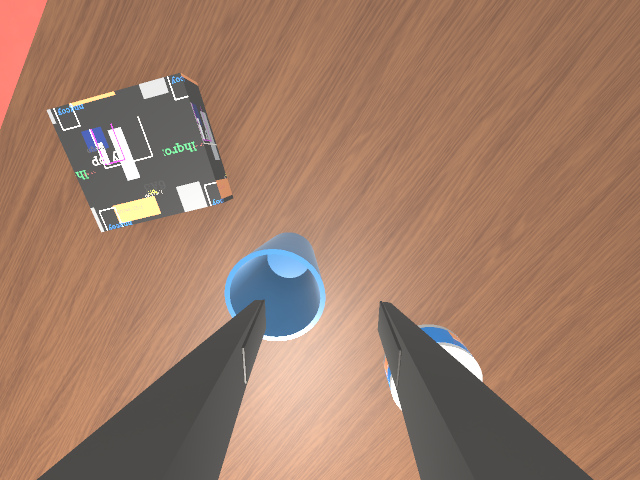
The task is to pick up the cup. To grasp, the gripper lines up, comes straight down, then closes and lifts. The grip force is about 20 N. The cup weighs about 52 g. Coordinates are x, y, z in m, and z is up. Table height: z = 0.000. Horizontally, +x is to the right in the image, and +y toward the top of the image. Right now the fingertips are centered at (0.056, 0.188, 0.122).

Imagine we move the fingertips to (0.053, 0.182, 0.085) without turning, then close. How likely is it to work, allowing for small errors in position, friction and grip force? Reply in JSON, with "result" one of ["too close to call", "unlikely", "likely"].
{"result": "too close to call"}

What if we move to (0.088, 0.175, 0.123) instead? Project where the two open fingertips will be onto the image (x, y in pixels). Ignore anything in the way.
(325, 335) and (436, 337)

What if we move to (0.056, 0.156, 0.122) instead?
(268, 364) and (375, 366)

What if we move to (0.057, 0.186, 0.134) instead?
(263, 329) and (384, 331)

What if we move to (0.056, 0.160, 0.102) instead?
(274, 337) and (370, 339)
